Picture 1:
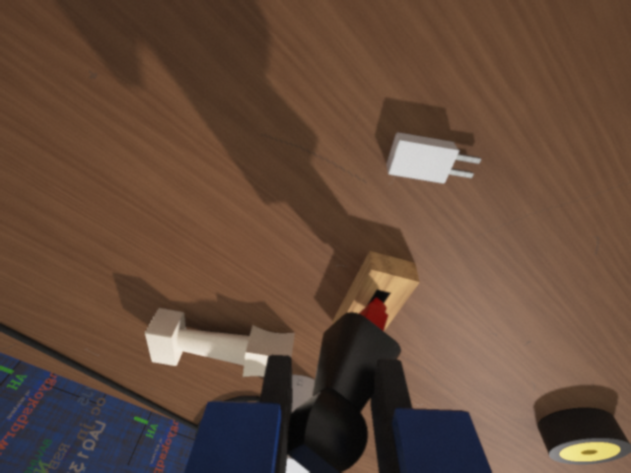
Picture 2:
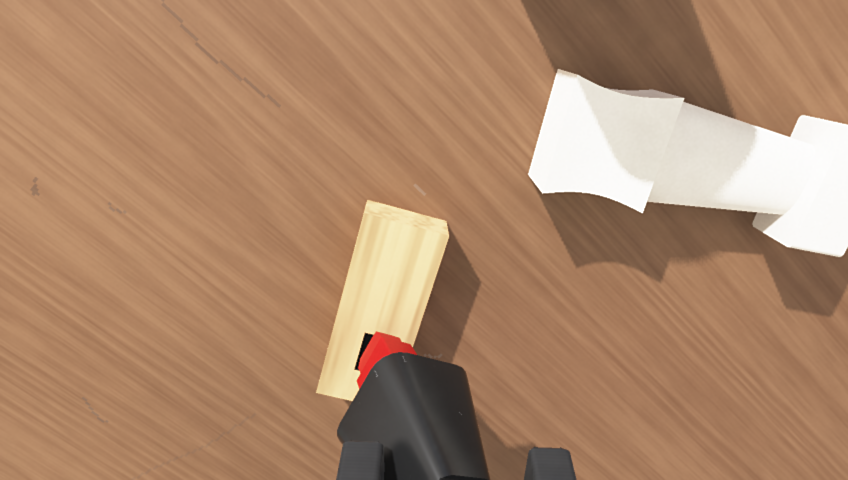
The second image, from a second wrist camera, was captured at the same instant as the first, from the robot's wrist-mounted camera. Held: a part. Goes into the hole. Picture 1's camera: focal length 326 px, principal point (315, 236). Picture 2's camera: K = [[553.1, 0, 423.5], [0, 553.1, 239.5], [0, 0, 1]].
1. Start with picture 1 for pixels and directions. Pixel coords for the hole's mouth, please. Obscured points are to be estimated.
(378, 299)
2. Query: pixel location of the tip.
(374, 306)
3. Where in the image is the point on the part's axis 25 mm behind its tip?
(356, 352)
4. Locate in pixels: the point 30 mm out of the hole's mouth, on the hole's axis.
(385, 368)
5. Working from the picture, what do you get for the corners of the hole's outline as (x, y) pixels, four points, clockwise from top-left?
(376, 288), (391, 292), (380, 309), (366, 305)
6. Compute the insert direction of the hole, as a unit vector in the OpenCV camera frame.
[0.07, -0.63, 0.77]
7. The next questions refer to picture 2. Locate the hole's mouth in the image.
(371, 354)
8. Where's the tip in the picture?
(376, 346)
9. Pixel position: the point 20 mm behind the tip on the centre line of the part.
(402, 403)
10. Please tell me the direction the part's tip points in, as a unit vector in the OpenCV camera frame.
[-0.35, -0.44, 0.83]
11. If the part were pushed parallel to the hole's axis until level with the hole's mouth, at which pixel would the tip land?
(376, 344)
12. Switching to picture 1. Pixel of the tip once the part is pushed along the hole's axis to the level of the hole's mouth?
(374, 303)
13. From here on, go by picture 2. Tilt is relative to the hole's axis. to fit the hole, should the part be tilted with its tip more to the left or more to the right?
right
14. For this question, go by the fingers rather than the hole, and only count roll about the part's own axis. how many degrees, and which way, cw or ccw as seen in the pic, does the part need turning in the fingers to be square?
29° ccw
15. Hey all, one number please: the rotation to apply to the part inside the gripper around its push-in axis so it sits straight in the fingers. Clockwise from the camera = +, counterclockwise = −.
-29°
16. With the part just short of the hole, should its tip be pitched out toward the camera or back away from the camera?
Back away from the camera
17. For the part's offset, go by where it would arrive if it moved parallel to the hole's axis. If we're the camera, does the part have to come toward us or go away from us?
away from us
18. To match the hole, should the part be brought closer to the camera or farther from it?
Farther
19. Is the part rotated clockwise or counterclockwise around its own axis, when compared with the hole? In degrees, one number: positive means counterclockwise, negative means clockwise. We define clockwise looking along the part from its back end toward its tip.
-13
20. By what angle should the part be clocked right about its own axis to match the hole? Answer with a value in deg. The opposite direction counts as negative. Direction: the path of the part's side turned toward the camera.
-13
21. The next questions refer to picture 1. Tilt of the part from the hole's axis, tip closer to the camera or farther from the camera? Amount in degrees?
10 deg farther
